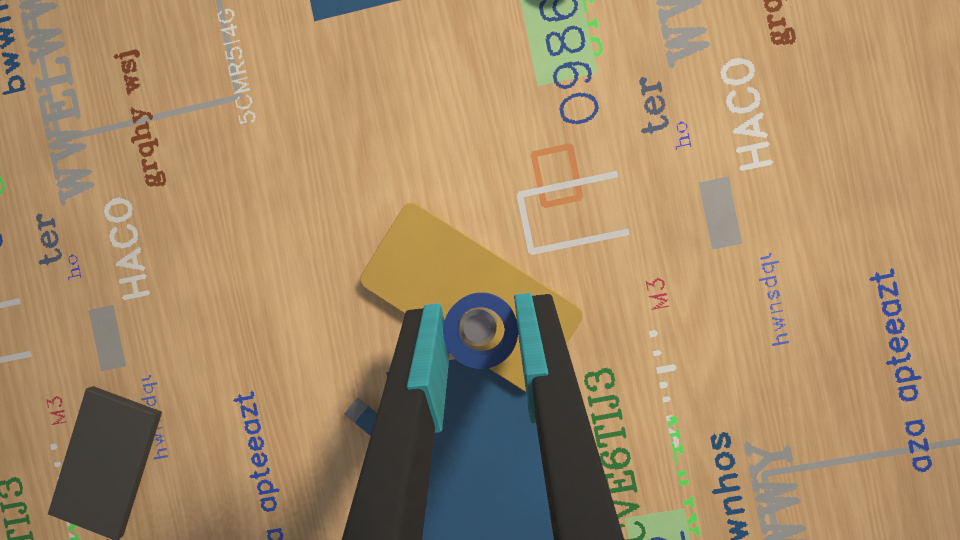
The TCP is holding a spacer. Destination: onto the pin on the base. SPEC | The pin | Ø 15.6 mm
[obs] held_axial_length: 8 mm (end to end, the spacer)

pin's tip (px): [477, 328]
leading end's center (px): [481, 327]
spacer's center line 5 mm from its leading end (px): [480, 330]
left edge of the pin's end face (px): [463, 328]
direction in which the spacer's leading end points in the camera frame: [0.05, -0.02, 1.00]

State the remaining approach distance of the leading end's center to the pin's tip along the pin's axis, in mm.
Unclear from nearly end-on: probably 0 to 10 mm. A look from the side would settle it.
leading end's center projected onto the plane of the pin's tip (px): [481, 327]
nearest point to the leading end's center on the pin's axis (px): [477, 329]
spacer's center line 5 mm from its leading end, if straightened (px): [480, 330]

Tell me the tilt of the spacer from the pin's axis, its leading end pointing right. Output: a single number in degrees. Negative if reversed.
-0.1
